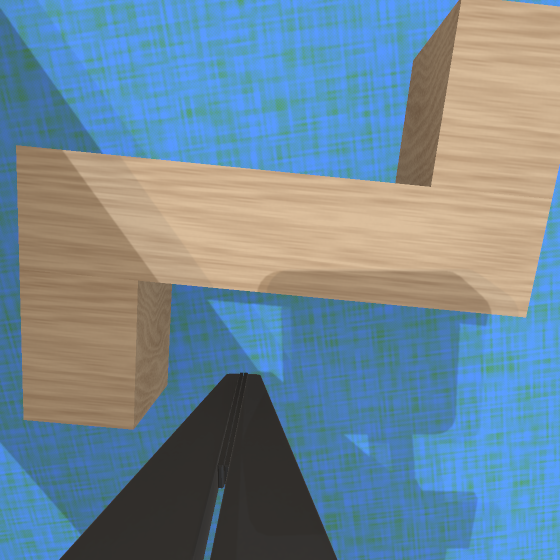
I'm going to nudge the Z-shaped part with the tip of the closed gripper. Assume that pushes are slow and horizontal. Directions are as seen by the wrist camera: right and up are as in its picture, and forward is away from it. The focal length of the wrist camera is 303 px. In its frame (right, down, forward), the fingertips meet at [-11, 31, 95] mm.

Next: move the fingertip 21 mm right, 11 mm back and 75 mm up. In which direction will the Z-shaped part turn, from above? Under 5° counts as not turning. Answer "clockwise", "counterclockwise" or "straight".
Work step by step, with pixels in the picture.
The push goes from [244, 380] to [315, 121].
In the picture, it goes mostly up.
The center of mass is at [281, 234].
The push's line passes through the center of mass.
Pushing up, through the center of mass, slides it with almost no turn.
Answer: straight

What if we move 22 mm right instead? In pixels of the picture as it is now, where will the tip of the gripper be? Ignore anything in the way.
[315, 380]

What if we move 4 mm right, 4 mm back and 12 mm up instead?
[254, 344]
